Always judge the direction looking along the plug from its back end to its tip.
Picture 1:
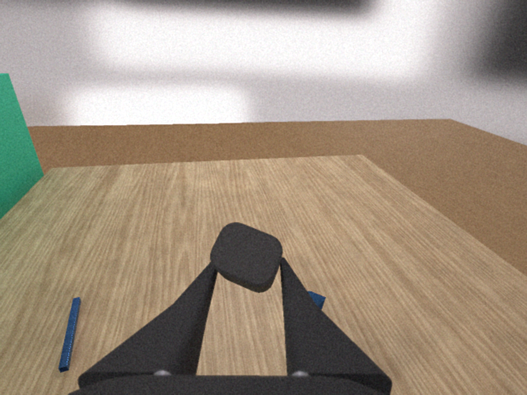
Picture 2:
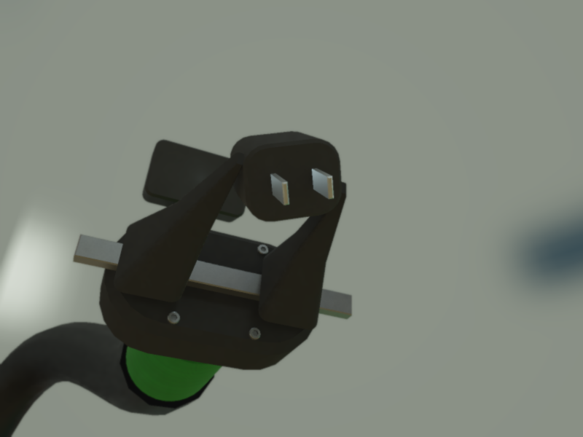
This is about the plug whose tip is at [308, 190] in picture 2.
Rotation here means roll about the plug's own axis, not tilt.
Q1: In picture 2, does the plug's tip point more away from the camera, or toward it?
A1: Toward
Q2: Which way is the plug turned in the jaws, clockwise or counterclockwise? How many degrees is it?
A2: Clockwise, 22°
